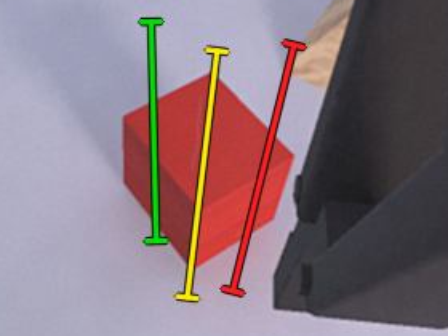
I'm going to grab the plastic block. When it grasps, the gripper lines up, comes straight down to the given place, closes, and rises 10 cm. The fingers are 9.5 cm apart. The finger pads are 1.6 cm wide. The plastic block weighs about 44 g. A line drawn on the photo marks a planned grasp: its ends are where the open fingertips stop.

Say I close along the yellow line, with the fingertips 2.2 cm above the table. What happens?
It's held firmly, and lifts cleanly.
